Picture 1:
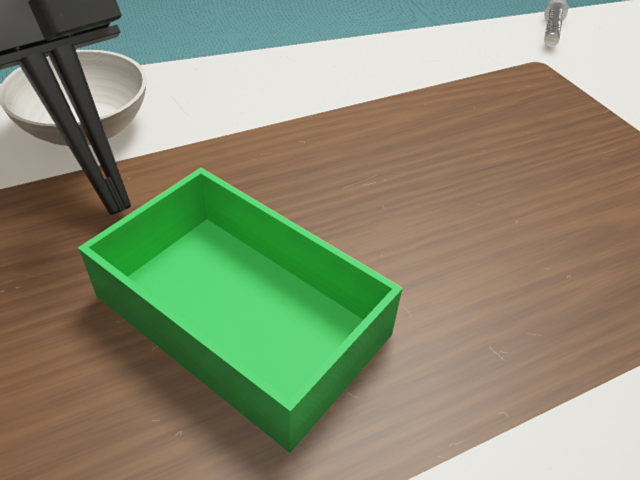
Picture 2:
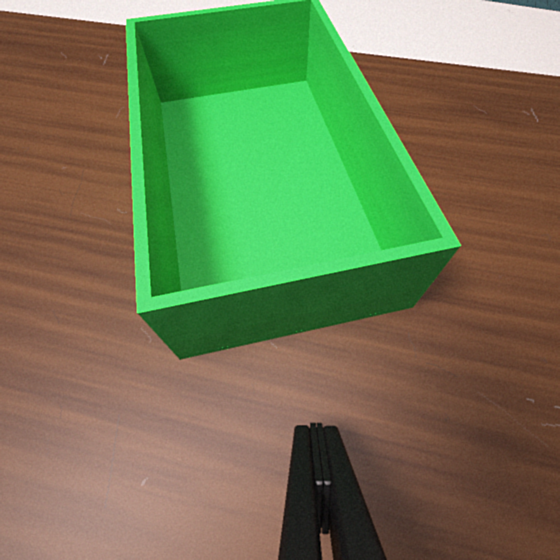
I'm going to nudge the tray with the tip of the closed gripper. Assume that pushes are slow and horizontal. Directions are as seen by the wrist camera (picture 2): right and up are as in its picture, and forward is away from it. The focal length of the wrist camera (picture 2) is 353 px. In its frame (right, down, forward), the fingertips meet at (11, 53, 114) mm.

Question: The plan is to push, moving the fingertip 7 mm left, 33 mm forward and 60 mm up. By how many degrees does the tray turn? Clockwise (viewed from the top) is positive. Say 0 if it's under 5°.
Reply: 0

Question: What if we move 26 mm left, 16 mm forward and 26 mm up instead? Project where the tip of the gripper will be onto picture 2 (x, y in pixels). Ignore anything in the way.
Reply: (240, 353)
